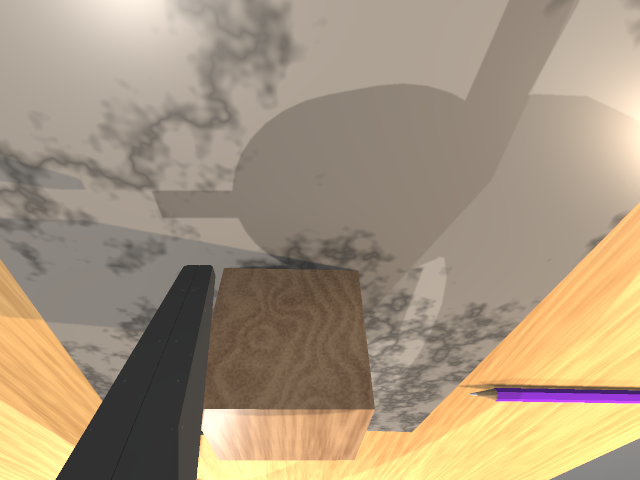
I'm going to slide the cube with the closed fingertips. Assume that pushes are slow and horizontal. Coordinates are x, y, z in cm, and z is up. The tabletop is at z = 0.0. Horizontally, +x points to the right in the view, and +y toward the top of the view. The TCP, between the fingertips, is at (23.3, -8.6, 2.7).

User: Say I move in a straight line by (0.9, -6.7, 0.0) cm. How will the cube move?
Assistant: It slides, and turns counterclockwise by about 30° (seen from above).

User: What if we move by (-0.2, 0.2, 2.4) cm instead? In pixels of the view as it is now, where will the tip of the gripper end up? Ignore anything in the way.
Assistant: (172, 330)
